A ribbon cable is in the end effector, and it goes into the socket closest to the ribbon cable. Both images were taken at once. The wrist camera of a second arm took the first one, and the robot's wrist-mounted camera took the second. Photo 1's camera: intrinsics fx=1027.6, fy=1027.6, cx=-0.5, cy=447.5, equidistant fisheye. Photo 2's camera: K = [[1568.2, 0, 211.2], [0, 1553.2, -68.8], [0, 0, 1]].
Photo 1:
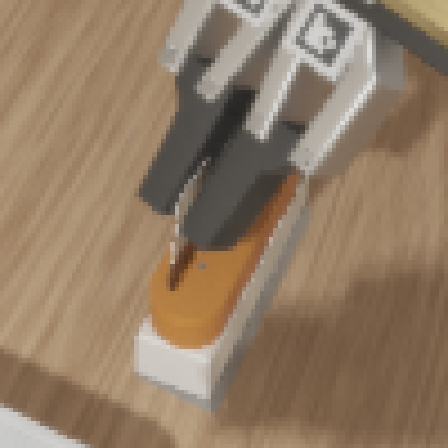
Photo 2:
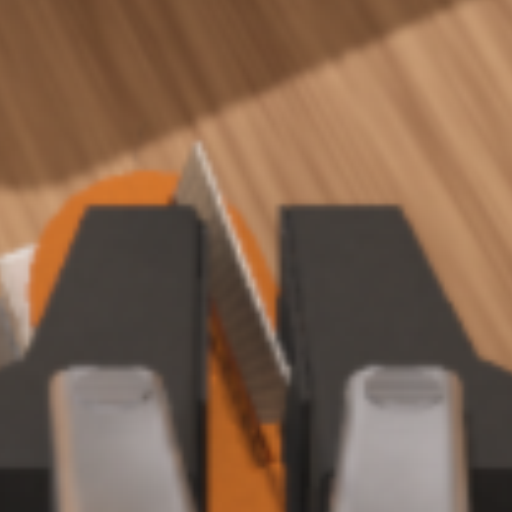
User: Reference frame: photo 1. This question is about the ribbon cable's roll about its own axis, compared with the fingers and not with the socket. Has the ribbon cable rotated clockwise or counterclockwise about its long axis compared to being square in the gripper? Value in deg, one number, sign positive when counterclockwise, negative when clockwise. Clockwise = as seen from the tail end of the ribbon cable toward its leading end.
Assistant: +21
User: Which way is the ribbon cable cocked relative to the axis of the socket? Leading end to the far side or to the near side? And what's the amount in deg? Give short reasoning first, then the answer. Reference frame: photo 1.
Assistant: Leading end at [183, 265]
30 mm back along its center line: [194, 186]
If it were straight, that would be at [183, 193]
The difference has a component of 8.2 px to the far side
At about 2.73 px/mm, that's 8.2 / 2.73 = 3.0 mm
Its tail end leans asin(3.0 / 30) = 6° that way, so its leading end points to the near side
Answer: near side, 6 deg
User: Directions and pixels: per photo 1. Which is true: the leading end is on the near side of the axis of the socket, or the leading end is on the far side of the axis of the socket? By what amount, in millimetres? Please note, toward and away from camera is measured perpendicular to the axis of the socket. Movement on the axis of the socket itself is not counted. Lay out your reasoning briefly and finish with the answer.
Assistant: Photo 1: leading end at [183, 265], socket at [188, 261]
Photo 2: leading end at [208, 315], socket at [217, 350]
Let g be the gap along the axis, d the offset away from photo 1's camera, and s the offset to the right in photo 1
s ≈ -1.4 mm
In photo 1 it looks -1.2 mm out along the axis: 0.64 g + 0.77 d = -1.2
In photo 2 it looks -2.0 mm across the axis (right is positive): 0.93 d - 0.36 s = -2.0
Solving: g = 1.4 mm, d = -2.7 mm
Answer: near side, 2.7 mm
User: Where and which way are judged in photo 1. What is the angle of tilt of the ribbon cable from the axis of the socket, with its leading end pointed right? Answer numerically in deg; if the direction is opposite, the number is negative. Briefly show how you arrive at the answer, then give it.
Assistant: Leading end at [183, 265]
30 mm back along its center line: [194, 186]
If it were straight, that would be at [183, 193]
The difference has a component of 10.4 px right
At about 3.8 px/mm, that's 10.4 / 3.8 = 2.7 mm
Its tail end leans asin(2.7 / 30) = 5° that way, so its leading end points left
Answer: -5
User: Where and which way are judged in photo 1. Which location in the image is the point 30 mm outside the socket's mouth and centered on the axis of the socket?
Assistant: [189, 189]
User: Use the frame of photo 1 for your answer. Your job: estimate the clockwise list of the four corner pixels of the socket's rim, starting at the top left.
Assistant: [200, 233], [206, 236], [176, 290], [169, 288]
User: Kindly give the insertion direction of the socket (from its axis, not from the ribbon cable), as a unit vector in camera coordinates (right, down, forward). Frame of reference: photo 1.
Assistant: [0.14, 0.49, 0.86]
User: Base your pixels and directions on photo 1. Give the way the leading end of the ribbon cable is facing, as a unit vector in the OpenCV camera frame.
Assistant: [0.04, 0.57, 0.82]
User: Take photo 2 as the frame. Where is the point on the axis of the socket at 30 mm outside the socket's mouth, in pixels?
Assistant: [251, 271]
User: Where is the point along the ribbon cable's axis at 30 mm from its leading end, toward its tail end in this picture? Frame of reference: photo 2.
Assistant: [243, 282]
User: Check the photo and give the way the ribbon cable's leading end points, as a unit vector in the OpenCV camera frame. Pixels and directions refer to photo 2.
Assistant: [-0.09, 0.32, 0.94]
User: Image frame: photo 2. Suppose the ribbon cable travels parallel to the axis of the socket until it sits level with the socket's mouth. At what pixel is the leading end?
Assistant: [207, 318]
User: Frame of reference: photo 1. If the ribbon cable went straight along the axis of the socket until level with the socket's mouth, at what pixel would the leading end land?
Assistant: [183, 268]
